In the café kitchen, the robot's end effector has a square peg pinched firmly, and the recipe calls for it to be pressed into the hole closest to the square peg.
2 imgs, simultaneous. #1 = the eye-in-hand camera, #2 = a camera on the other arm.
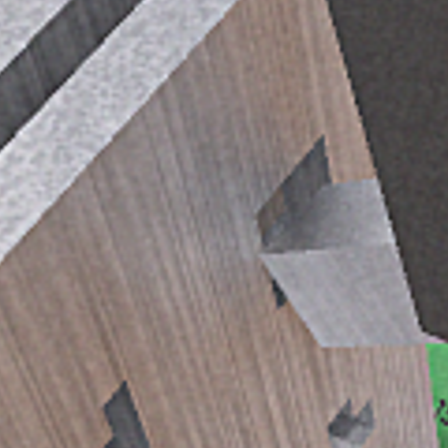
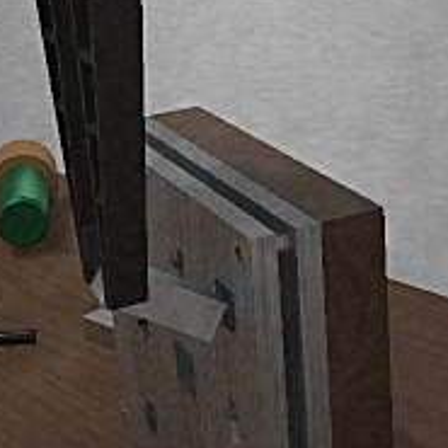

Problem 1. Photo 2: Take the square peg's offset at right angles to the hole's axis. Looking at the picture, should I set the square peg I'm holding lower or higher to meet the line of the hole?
higher
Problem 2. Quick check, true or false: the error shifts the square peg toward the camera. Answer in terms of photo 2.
False
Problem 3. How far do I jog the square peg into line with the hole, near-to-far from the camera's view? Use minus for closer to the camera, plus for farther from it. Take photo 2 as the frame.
-3 mm
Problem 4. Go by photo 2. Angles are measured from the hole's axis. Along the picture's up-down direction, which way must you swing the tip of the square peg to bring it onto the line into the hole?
Upward
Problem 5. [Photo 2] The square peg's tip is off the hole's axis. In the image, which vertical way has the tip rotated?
Down
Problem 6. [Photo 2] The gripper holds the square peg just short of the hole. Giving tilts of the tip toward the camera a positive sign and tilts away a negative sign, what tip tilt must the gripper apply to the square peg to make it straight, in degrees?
+12°
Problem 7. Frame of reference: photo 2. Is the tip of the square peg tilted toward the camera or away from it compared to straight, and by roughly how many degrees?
Away from the camera, 12°
